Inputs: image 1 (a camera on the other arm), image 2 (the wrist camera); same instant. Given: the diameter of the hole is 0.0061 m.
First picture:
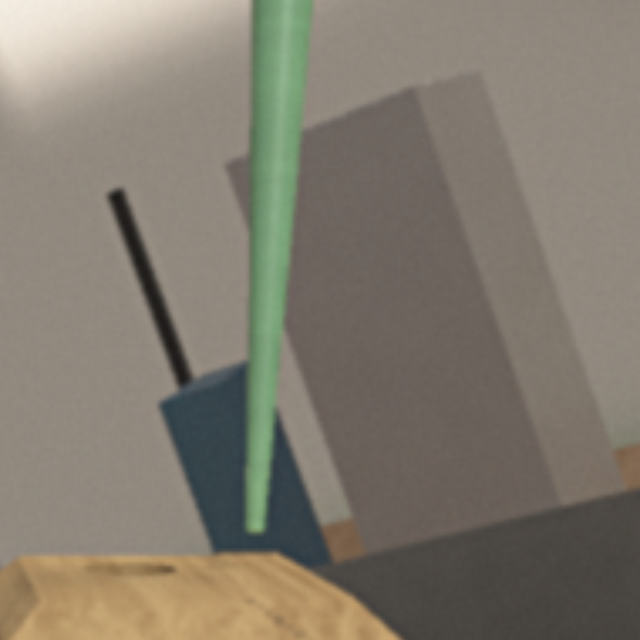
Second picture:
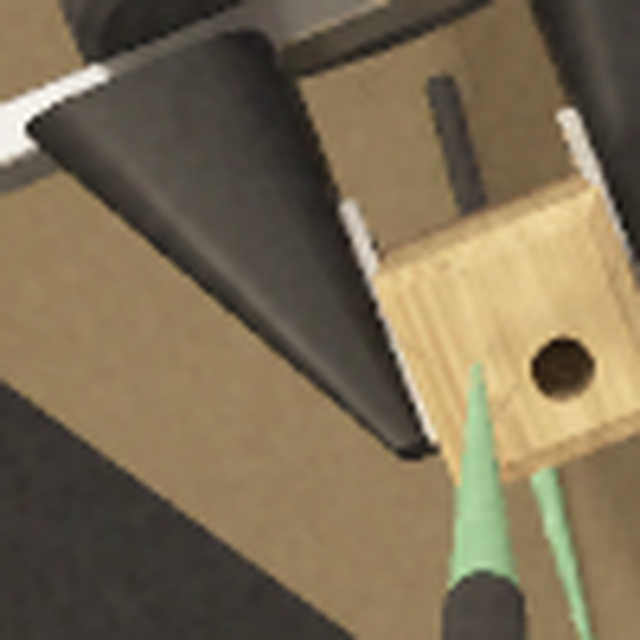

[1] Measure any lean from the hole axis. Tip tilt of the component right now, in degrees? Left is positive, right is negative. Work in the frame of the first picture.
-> +3°
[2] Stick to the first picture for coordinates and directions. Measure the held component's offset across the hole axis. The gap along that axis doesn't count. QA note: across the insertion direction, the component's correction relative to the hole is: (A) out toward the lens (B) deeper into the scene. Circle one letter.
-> B
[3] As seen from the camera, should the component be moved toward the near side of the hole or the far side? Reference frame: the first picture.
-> far
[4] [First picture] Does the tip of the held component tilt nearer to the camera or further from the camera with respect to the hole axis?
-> Nearer
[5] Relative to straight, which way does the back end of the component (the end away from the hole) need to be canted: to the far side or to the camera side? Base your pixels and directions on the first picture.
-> Camera side
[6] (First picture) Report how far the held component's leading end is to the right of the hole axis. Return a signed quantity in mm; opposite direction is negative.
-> 8
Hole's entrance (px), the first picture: (129, 568)
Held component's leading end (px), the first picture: (254, 531)
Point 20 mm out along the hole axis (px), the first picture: (130, 259)
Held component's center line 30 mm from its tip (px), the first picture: (278, 73)
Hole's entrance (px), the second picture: (563, 370)
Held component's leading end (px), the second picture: (476, 367)
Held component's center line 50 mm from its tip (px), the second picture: (484, 596)
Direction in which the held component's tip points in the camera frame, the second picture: [-0.02, -0.51, 0.86]
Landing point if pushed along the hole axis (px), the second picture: (476, 363)
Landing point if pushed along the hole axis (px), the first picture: (254, 576)
